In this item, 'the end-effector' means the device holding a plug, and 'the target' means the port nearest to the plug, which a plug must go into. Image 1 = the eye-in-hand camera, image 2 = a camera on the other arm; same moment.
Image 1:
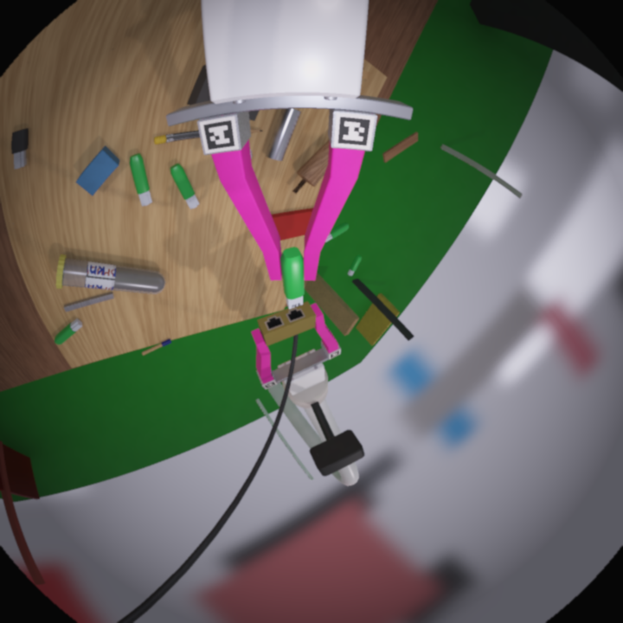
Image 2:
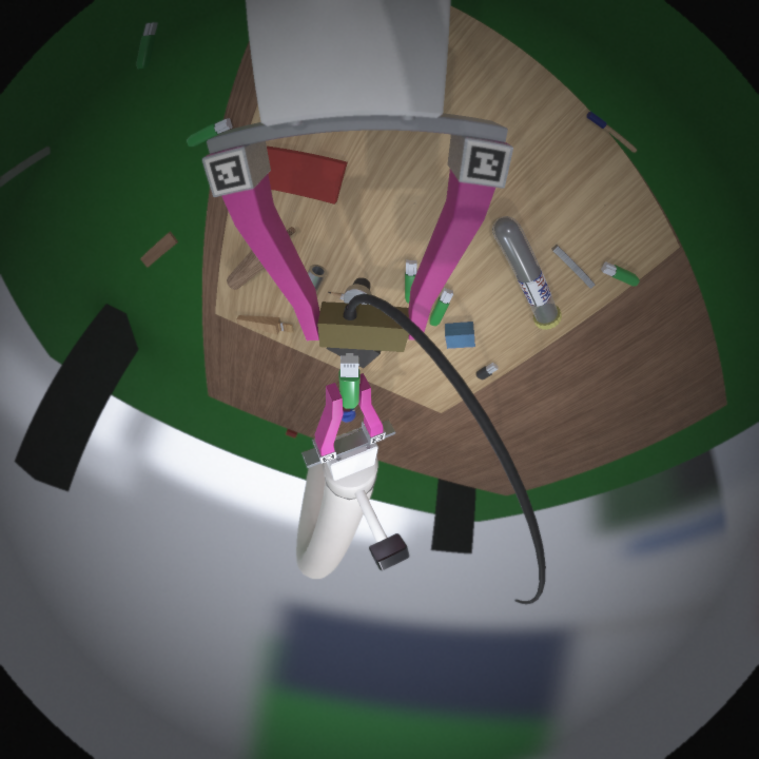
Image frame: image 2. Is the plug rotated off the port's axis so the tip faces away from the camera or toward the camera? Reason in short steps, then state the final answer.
Tip at (349, 359)
50 mm back along its center line: (349, 399)
If it were straight, that would be at (348, 397)
The difference has a component of 1.9 px toward the camera
At about 1.14 px/mm, that's 1.9 / 1.14 = 1.7 mm
Its tail end leans asin(1.7 / 50) = 2° that way, so its tip points away from the camera
So: away
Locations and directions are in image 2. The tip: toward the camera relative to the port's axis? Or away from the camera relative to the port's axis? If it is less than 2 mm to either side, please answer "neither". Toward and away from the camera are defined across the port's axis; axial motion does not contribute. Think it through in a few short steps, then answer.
Image 2: tip at (349, 359), port at (348, 339)
Image 1: tip at (294, 303), port at (295, 315)
Let g be the gap along the axis, d the offset away from image 2's camera, and s the offset to the right in image 2
s ≈ 0.9 mm
In image 2 it looks 12.7 mm out along the axis: 0.65 g - 0.76 d = 12.7
In image 1 it looks 9.2 mm out along the axis: 0.57 g + 0.77 d - 0.29 s = 9.2
Solving: g = 18.2 mm, d = -1.2 mm
So: neither
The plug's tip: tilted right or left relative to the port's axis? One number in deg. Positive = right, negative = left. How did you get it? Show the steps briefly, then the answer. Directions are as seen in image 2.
Tip at (349, 359)
50 mm back along its center line: (349, 399)
If it were straight, that would be at (348, 397)
The difference has a component of 1.6 px right
At about 1.29 px/mm, that's 1.6 / 1.29 = 1.2 mm
Its tail end leans asin(1.2 / 50) = 1° that way, so its tip points left
So: -1
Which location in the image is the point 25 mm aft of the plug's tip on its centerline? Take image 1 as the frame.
(293, 283)
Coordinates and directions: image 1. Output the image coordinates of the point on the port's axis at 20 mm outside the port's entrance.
(295, 301)
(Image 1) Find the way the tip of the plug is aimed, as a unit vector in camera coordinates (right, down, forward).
[-0.02, 0.54, 0.84]
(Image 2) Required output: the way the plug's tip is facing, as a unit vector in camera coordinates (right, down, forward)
[0.08, -0.56, -0.82]
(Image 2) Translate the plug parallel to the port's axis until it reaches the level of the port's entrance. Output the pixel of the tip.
(350, 340)
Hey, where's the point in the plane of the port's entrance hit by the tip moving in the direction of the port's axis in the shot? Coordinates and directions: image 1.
(295, 316)
